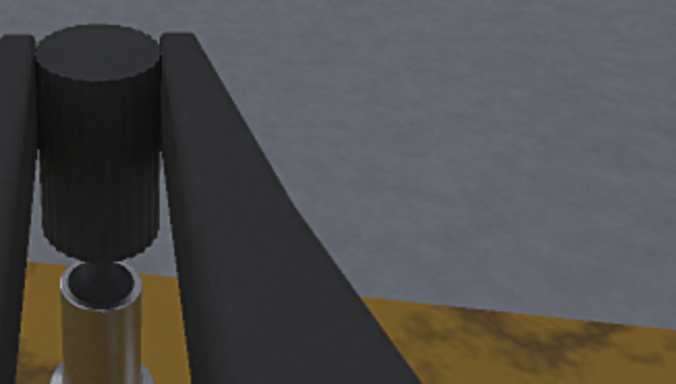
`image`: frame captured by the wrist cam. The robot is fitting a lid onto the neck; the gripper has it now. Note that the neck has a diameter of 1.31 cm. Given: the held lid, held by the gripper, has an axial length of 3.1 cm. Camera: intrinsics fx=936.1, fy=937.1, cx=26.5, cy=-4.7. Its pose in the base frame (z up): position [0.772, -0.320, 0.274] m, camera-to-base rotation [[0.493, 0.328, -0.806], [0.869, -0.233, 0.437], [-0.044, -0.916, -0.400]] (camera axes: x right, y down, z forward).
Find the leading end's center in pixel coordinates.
[100, 224]
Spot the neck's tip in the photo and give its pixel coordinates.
[100, 281]
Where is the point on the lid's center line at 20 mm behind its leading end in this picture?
[98, 114]
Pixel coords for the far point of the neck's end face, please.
[100, 254]
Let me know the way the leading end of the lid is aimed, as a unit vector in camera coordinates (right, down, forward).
[0.04, 0.92, 0.40]
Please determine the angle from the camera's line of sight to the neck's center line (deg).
49
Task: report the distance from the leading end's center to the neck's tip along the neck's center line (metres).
0.0106
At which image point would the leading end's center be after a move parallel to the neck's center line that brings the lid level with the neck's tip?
[101, 278]
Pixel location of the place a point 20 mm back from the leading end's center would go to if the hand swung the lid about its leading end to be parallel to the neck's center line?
[98, 114]
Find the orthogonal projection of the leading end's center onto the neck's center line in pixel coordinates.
[99, 227]
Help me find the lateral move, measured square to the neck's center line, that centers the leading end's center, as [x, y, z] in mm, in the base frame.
[0.6, -0.5, 0.0]
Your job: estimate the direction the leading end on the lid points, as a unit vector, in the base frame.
[0.00, 0.00, -1.00]
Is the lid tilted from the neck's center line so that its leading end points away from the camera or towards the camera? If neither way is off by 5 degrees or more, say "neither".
neither
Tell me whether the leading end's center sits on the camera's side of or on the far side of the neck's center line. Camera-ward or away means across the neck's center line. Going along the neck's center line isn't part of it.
Far side
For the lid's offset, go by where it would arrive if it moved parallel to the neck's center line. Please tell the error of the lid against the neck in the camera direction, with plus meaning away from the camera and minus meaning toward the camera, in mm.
+0.7 mm
